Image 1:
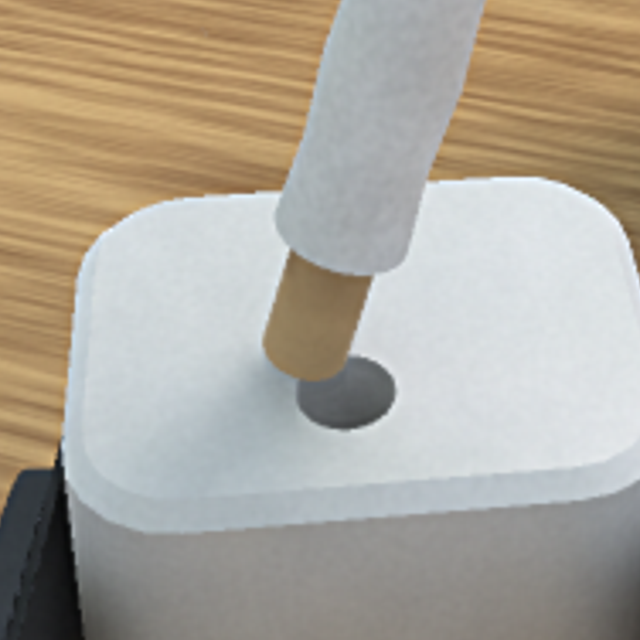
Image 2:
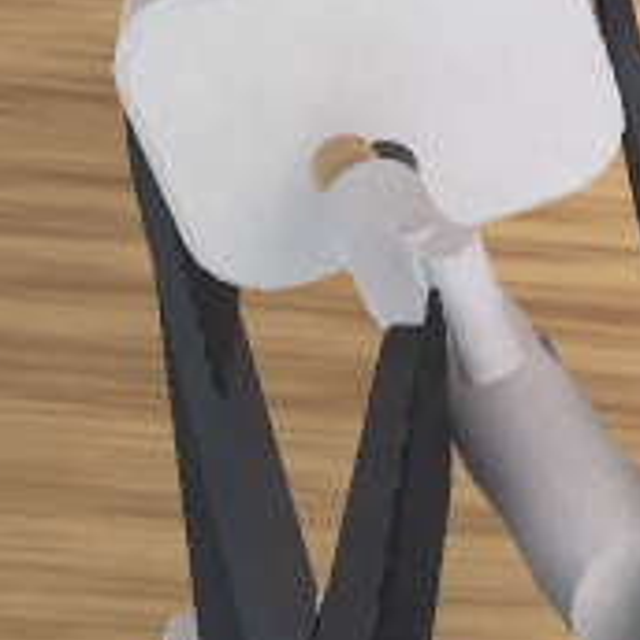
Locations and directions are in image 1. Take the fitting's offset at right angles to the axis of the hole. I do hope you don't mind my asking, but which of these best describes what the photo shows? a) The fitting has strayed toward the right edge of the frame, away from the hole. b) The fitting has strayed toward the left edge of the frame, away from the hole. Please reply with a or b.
b
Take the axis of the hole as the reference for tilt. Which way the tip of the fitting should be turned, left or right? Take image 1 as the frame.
It should be turned to the right.
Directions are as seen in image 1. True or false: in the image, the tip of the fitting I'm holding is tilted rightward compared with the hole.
False
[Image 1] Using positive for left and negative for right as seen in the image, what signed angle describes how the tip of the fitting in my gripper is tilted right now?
16°
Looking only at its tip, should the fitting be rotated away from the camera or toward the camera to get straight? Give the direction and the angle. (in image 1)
Away from the camera, 5°
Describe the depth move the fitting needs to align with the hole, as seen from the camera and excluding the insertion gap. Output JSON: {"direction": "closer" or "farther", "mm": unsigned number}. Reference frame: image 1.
{"direction": "closer", "mm": 2.7}
